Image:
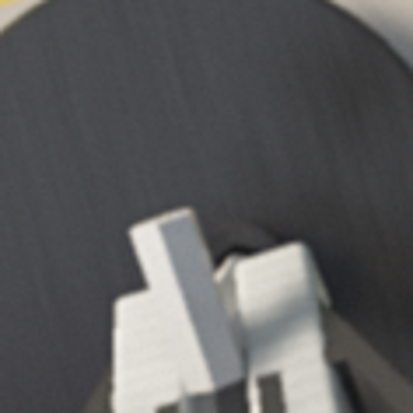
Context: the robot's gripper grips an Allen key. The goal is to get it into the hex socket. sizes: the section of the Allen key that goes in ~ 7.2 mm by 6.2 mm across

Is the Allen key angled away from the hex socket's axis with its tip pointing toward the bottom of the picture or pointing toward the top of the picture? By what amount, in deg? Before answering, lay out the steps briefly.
Tip at (241, 278)
30 mm back along its center line: (219, 324)
If it were straight, that would be at (215, 325)
The difference has a component of 1.3 px toward the top of the picture
At about 8.2 px/mm, that's 1.3 / 8.2 = 0.2 mm
Its rear end leans asin(0.2 / 30) = 0° that way
Answer: 0 deg

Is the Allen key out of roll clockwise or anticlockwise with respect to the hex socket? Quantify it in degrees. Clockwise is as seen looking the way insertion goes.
Anticlockwise, 2 deg

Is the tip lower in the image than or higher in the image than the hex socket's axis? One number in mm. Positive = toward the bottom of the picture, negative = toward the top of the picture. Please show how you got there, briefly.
Tip at (241, 278), hex socket at (240, 267)
Gap along the axis ≈ 6.7 mm
Pushed straight in, it lands at (246, 270)
Its miss has a component of 2.7 px toward the bottom of the picture
Scale that way ≈ 6.49 px/mm
Offset = 2.7 / 6.49 = 0.4 mm
Answer: +0.4

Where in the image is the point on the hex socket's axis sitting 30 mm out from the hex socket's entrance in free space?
(216, 310)

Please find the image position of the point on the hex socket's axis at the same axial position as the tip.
(236, 275)
